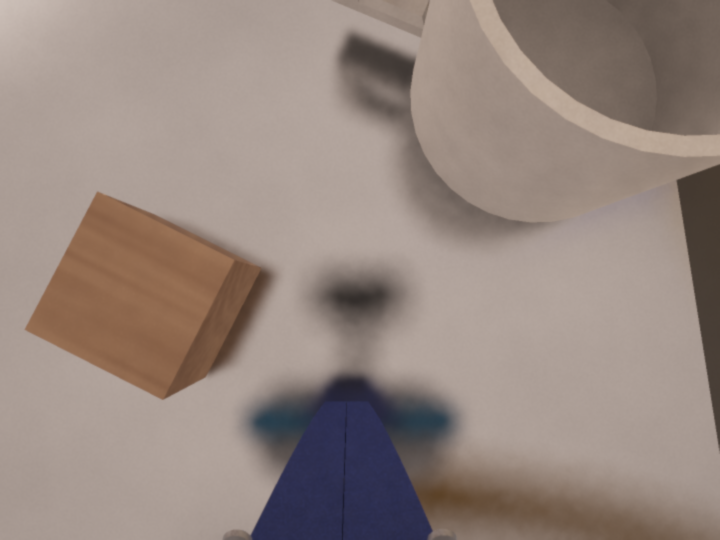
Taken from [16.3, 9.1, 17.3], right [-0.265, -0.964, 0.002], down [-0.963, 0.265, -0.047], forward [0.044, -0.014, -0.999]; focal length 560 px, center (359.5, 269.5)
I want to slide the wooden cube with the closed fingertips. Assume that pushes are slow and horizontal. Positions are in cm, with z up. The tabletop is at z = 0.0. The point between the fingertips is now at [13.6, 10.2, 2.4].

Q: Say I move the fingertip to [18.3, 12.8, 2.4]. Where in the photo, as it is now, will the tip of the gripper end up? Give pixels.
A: [205, 261]

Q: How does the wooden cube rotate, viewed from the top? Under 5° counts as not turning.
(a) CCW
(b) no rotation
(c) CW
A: a

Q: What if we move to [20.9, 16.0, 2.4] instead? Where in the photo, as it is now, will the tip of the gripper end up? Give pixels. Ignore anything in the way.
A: [65, 200]

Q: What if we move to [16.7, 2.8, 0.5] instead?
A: [557, 228]

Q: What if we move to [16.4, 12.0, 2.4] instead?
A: [251, 321]

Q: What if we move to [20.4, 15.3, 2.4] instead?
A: [93, 210]

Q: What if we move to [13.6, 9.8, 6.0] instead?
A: [360, 439]
